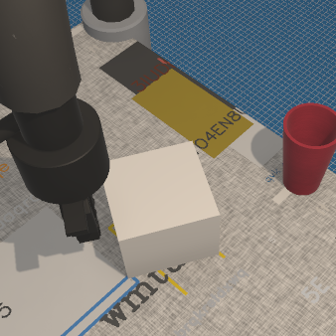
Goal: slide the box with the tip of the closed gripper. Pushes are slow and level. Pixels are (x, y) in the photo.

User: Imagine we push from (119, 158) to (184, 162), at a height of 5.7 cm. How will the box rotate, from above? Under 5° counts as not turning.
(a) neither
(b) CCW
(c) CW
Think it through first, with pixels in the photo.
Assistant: In the photo, it goes mostly right.
The center of mass is at (160, 209). Projected to the push's height, it's at (158, 199).
The push's line passes above the center of mass.
Pushing right, above the center of mass, turns it clockwise.
Answer: c
